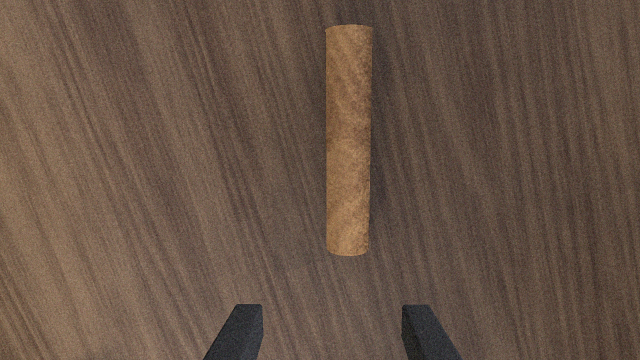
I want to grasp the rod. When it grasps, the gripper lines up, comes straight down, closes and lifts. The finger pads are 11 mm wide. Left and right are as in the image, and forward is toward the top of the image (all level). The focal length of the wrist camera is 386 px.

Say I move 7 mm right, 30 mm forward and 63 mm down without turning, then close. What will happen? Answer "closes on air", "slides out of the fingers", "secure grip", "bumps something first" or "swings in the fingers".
secure grip
